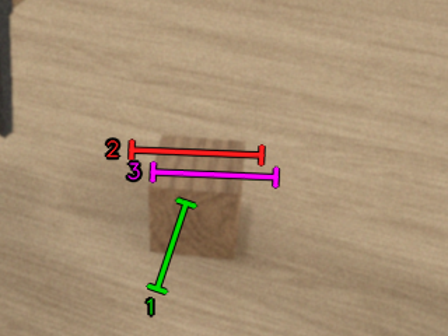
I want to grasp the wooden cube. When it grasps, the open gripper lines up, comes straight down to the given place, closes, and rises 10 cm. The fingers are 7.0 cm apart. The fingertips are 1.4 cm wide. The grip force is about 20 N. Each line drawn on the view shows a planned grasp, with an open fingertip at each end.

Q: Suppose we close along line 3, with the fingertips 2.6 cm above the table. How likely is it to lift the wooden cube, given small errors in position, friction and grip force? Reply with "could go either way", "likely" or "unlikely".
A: likely
